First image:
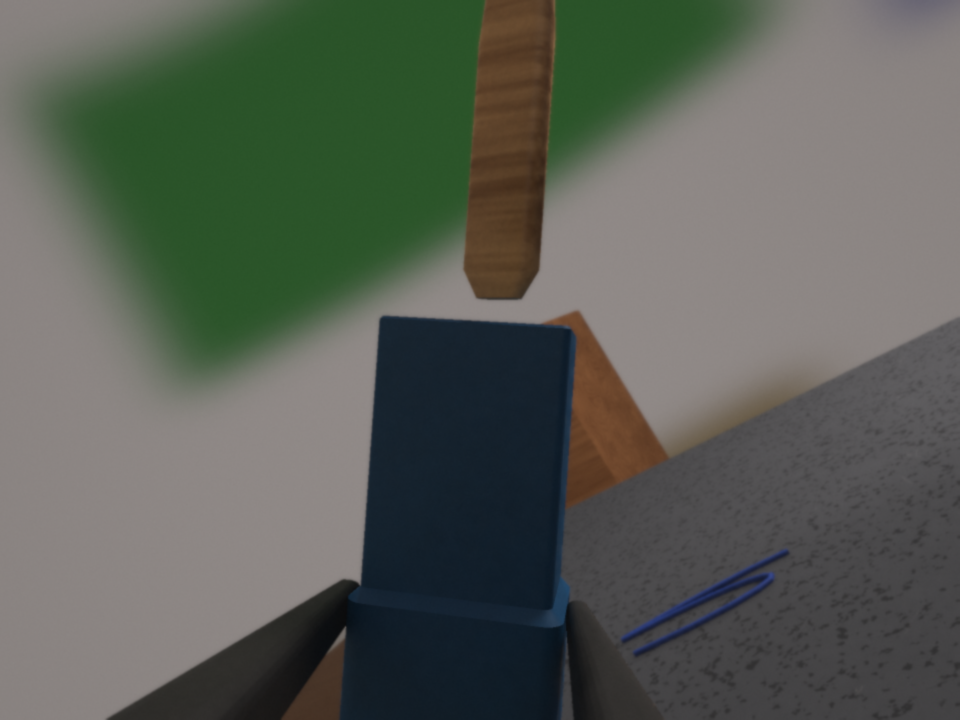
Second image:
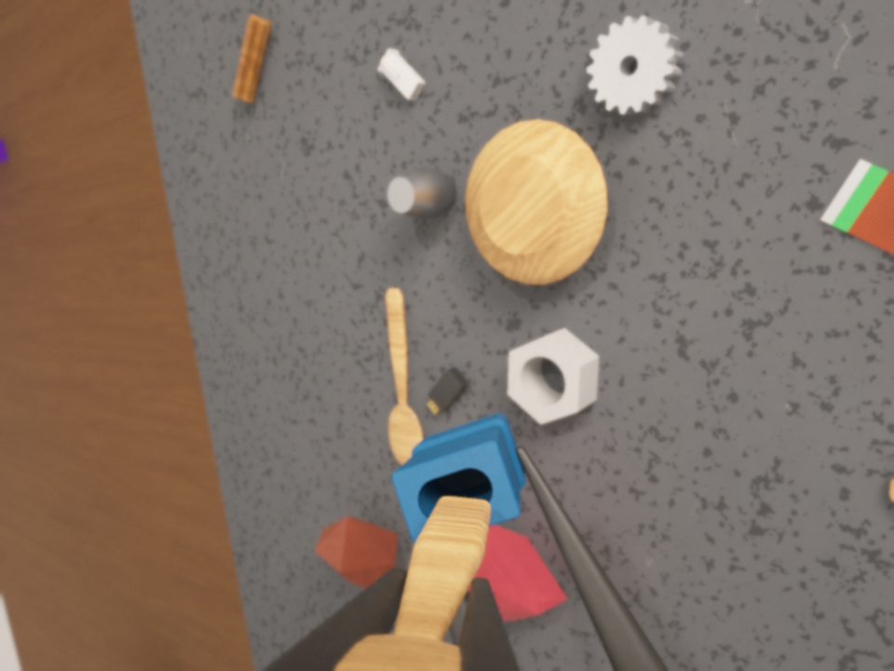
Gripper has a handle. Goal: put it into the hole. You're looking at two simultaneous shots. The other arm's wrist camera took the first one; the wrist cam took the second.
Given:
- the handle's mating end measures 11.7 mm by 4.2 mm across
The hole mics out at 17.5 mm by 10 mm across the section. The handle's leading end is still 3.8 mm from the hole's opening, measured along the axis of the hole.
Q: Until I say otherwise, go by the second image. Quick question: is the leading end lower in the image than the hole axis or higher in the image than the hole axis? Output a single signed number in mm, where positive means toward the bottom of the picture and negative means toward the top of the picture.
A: +1
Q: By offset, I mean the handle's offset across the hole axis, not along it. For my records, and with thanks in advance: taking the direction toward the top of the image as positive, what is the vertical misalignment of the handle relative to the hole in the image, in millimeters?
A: -1 mm
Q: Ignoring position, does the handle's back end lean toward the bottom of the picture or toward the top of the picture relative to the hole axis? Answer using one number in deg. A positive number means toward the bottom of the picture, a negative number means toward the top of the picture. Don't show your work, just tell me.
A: 0
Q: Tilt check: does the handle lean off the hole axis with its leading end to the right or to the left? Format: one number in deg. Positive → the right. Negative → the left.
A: 0
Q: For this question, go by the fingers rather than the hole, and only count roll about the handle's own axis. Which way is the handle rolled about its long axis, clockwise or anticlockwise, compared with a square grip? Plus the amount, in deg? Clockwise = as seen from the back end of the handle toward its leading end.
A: 0°
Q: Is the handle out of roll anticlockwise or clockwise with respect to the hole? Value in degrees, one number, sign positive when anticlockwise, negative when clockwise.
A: -23
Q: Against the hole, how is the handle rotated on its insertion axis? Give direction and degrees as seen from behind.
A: Clockwise 23°
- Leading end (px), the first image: (498, 298)
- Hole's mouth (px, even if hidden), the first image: (483, 325)
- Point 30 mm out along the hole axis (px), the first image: (498, 116)
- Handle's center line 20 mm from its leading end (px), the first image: (508, 155)
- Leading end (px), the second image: (465, 504)
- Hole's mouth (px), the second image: (455, 495)
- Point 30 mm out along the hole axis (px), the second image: (439, 529)
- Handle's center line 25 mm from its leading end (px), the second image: (454, 533)
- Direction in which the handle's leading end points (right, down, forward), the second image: [0.11, 0.02, 0.99]
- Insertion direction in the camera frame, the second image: [0.11, 0.02, 0.99]
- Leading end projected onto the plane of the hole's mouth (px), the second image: (466, 500)
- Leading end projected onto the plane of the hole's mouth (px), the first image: (496, 325)
